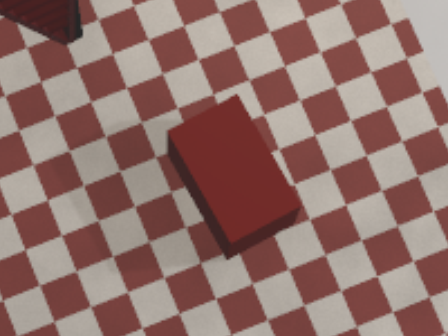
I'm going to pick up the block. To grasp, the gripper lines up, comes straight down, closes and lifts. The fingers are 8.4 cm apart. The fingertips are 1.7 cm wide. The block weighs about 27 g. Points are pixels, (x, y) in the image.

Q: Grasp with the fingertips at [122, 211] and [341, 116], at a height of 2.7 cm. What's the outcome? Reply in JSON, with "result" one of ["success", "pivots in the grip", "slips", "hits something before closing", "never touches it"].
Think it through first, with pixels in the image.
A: Way in: clear.
Between the pads: nothing. They close 0.5 cm short of it.
Answer: {"result": "never touches it"}
